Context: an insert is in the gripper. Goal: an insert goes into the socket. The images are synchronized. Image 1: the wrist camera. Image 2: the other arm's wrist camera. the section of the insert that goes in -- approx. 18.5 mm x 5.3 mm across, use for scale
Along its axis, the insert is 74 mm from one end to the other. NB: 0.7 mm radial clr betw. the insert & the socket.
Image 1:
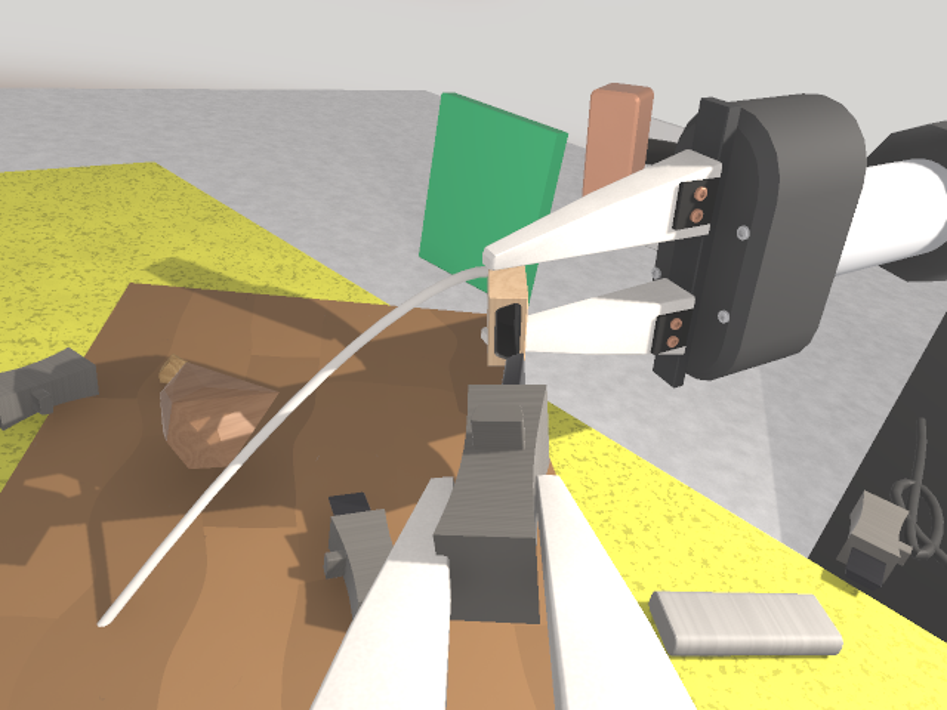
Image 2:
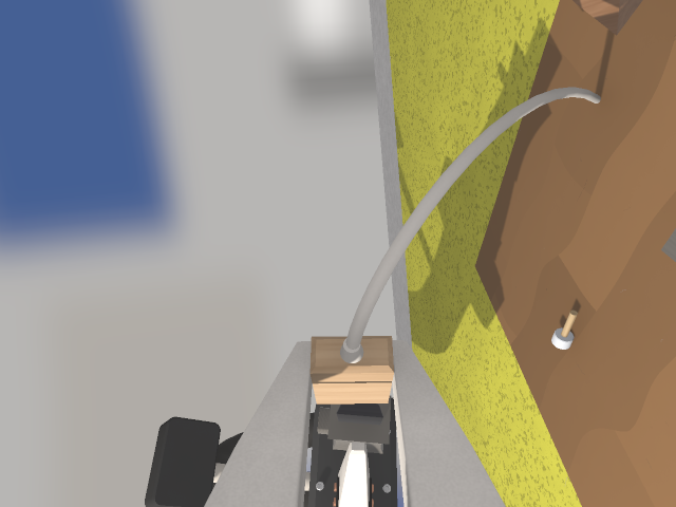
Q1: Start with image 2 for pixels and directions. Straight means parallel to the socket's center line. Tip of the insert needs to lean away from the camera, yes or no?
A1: Yes
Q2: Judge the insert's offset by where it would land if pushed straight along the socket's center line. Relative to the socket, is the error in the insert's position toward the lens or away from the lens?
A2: Toward the lens
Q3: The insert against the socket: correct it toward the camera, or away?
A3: away
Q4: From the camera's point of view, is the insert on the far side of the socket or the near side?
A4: The near side
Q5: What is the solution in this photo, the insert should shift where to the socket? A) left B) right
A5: A
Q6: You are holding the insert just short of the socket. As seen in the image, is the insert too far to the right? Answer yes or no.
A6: Yes
